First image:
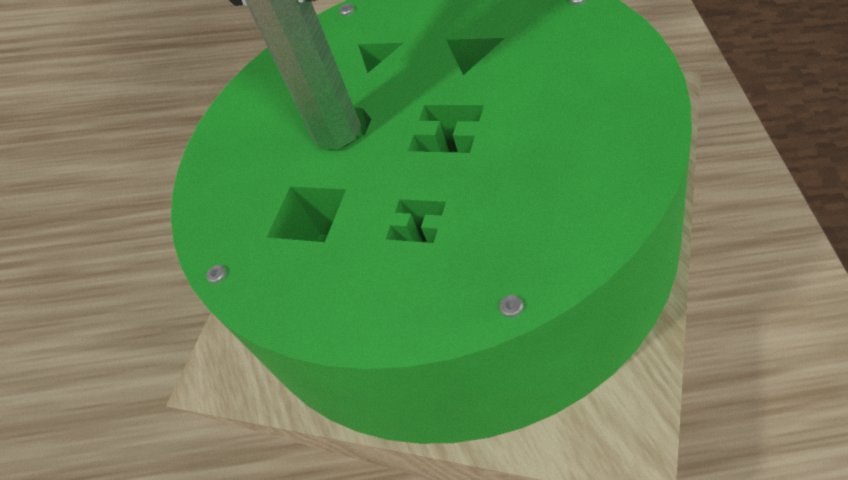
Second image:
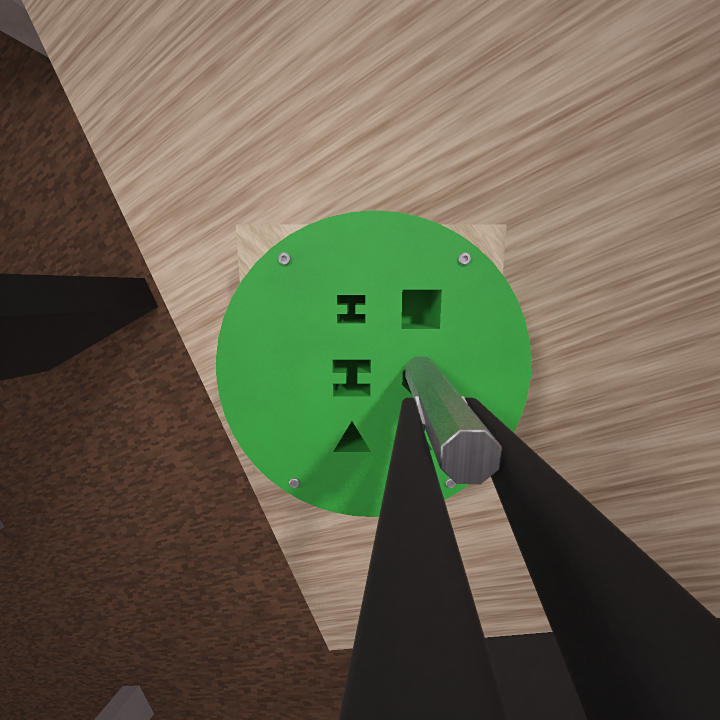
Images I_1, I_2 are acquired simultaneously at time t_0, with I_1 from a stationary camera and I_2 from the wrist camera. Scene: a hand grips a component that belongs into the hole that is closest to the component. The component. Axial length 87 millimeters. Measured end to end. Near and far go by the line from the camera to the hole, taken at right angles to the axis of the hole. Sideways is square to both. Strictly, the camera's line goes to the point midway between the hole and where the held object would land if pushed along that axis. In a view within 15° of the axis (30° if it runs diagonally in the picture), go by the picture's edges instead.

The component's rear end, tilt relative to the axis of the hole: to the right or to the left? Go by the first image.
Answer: right
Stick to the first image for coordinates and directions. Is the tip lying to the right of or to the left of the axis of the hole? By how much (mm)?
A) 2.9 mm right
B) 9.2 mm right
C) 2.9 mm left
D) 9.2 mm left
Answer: C
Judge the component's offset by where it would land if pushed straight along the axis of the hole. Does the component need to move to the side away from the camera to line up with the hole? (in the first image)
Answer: Yes
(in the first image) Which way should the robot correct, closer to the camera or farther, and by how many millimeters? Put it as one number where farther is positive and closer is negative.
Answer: +3.4 mm
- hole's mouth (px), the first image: x=344, y=126
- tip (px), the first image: x=336, y=132
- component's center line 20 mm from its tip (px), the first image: x=314, y=82
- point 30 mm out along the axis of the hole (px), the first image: x=308, y=50
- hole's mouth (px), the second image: x=418, y=378
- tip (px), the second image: x=420, y=370
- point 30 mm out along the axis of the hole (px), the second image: x=430, y=396
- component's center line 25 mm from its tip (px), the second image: x=428, y=385
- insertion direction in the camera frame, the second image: [0.00, -0.21, 0.98]
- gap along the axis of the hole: 2.0 mm
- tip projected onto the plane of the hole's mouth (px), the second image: x=419, y=369
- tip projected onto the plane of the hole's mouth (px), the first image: x=339, y=136
